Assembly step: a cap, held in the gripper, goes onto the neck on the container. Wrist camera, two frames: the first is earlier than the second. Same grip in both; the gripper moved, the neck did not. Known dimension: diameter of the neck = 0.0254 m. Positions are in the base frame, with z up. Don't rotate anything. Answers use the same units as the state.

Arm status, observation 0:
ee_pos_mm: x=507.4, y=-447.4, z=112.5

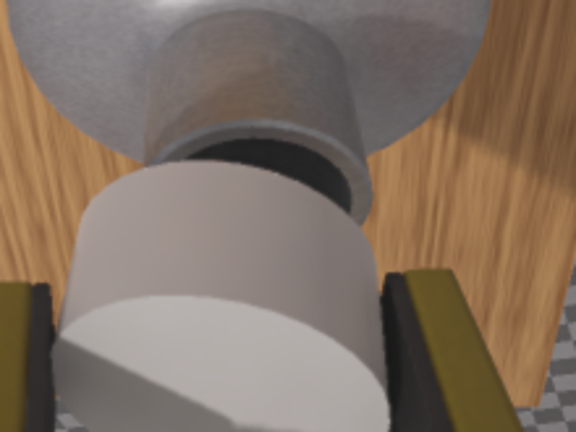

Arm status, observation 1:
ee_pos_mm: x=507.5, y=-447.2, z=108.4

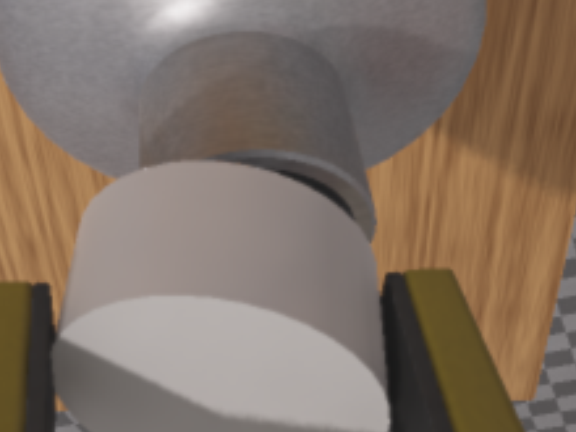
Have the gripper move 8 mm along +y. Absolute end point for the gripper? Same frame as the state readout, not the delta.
x=507.5, y=-439.2, z=108.4
